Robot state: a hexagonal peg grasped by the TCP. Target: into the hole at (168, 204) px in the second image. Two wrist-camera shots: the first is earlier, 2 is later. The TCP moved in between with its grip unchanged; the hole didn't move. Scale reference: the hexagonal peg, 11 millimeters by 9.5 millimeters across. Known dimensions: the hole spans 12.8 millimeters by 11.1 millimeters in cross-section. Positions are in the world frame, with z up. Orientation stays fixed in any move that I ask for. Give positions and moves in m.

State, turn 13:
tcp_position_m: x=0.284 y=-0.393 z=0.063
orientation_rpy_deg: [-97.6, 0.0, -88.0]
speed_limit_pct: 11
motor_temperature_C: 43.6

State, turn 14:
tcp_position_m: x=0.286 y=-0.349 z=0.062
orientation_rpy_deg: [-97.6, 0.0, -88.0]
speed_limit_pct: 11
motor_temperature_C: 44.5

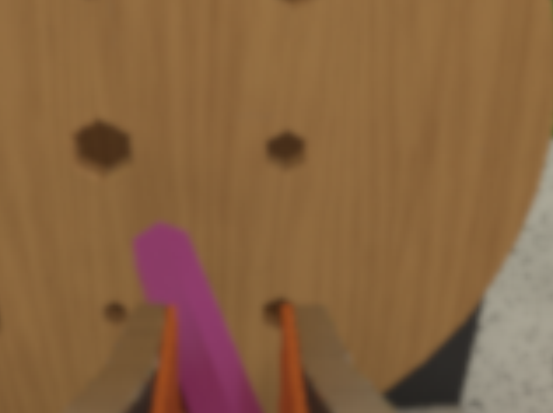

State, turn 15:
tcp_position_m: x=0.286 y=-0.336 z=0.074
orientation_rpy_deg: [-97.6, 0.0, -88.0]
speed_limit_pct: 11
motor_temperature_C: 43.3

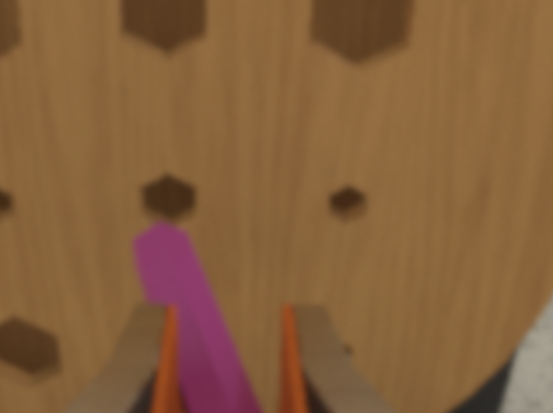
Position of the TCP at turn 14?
x=0.286 y=-0.349 z=0.062
